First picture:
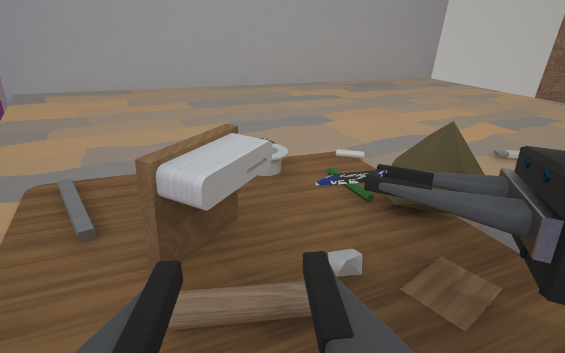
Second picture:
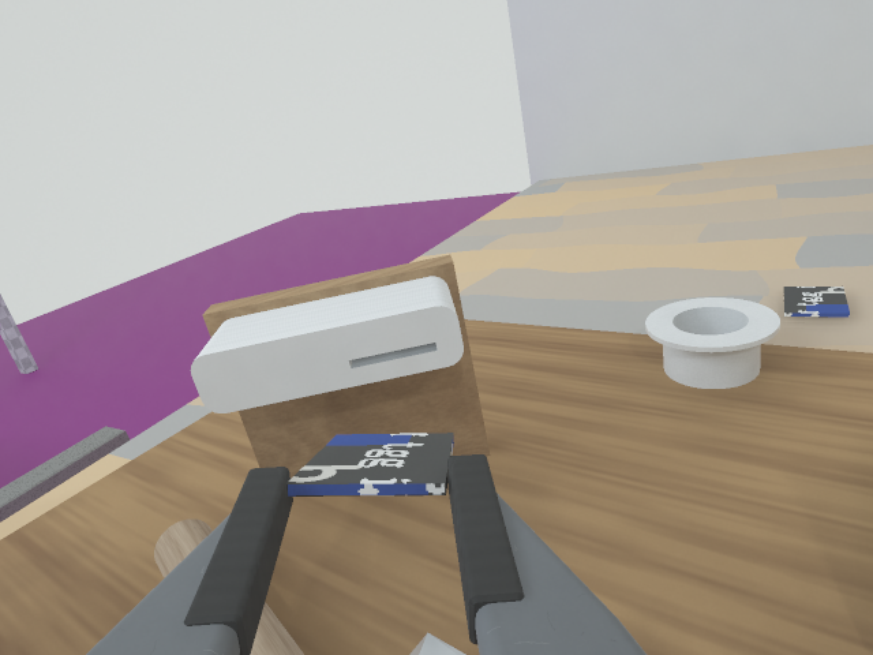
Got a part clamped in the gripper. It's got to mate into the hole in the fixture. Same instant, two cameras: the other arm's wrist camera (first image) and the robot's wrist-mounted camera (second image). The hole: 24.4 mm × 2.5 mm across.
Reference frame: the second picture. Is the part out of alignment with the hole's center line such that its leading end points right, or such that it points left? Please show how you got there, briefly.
Leading end at (395, 438)
30 mm back along its center line: (367, 485)
If it were straight, that would be at (396, 543)
The difference has a component of 27.7 px left
At about 6.51 px/mm, that's 27.7 / 6.51 = 4.3 mm
Its tail end leans asin(4.3 / 30) = 8° that way, so its leading end points right
Final answer: Right
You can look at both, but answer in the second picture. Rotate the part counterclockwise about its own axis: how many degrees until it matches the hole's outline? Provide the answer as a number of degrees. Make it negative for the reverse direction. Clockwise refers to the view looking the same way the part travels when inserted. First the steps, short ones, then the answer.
Across its leading end, its midline runs from (337, 439) to (453, 437)
Matched to the hole, that would run from (338, 448) to (452, 428)
So it's rolled about 9° clockwise
Final answer: 9
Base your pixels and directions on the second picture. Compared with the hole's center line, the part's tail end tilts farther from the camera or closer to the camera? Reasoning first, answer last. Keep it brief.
Leading end at (395, 438)
30 mm back along its center line: (367, 485)
If it were straight, that would be at (396, 543)
The difference has a component of 50.6 px closer to the camera
At about 5.26 px/mm, that's 50.6 / 5.26 = 9.6 mm
Its tail end leans asin(9.6 / 30) = 19° that way, so its leading end points farther from the camera
Final answer: Closer
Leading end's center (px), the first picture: (325, 179)
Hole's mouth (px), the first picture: (257, 165)
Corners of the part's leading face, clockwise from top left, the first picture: (315, 182), (333, 174), (333, 177), (315, 186)
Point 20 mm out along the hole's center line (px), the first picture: (287, 172)
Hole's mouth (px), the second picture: (393, 355)
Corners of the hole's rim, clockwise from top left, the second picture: (348, 360), (435, 342), (437, 350), (351, 368)
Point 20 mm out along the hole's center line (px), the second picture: (393, 389)
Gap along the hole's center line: 43.3 mm
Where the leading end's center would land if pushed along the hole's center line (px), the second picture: (394, 352)
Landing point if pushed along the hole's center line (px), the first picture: (257, 163)
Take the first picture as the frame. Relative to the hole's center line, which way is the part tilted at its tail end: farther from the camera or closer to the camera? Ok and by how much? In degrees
Closer, 13°
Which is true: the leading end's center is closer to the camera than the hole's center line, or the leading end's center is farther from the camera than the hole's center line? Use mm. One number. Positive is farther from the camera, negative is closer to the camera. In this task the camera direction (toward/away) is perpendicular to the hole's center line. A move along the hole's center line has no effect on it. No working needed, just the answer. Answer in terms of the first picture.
0.1
